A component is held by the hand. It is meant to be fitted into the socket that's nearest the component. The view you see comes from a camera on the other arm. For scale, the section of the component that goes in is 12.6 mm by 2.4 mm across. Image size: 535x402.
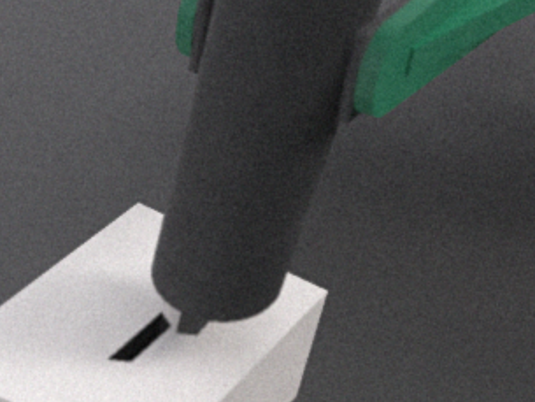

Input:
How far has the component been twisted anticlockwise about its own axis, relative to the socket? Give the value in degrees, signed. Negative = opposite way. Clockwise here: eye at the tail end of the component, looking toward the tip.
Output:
4
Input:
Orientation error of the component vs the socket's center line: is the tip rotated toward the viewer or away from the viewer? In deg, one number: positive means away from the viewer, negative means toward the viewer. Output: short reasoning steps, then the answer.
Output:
Tip at (205, 313)
30 mm back along its center line: (262, 119)
If it were straight, that would be at (249, 110)
The difference has a component of 5.9 px toward the viewer
At about 4.27 px/mm, that's 5.9 / 4.27 = 1.4 mm
Its tail end leans asin(1.4 / 30) = 3° that way, so its tip points away from the viewer
So: 3
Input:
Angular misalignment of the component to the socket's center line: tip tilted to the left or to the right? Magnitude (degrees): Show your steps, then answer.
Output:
Tip at (205, 313)
30 mm back along its center line: (262, 119)
If it were straight, that would be at (249, 110)
The difference has a component of 14.0 px to the right
At about 8.9 px/mm, that's 14.0 / 8.9 = 1.6 mm
Its tail end leans asin(1.6 / 30) = 3° that way, so its tip points to the left
So: left, 3°
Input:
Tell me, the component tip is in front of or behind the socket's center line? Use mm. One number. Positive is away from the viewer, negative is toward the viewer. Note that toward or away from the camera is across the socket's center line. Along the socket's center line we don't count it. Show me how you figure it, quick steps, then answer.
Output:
Tip at (205, 313), socket at (143, 339)
Gap along the axis ≈ 2.3 mm
Pushed straight in, it lands at (202, 327)
Its miss has a component of 23.2 px away from the viewer
Scale that way ≈ 4.83 px/mm
Offset = 23.2 / 4.83 = 4.8 mm
So: 4.8
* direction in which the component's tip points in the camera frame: [-0.11, 0.72, 0.69]
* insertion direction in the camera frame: [-0.07, 0.76, 0.65]
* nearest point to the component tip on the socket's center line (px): (145, 325)
